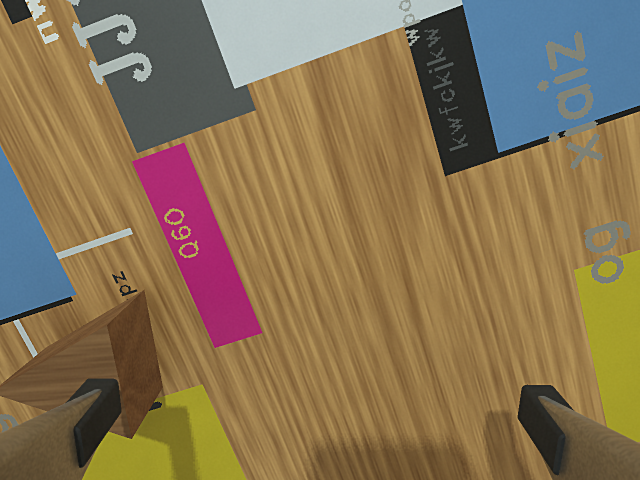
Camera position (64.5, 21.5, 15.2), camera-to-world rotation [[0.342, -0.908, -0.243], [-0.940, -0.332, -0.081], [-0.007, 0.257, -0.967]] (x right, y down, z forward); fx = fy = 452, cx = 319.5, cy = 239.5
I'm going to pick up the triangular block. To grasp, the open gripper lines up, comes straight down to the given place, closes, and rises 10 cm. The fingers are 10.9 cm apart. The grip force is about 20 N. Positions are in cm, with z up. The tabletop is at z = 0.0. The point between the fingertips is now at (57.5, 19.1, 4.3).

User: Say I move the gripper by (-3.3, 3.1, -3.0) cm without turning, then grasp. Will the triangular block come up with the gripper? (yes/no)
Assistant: no

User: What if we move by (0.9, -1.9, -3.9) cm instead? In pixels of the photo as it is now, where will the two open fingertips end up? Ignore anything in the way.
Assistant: (224, 327) and (531, 331)

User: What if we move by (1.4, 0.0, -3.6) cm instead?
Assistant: (175, 301) and (492, 306)
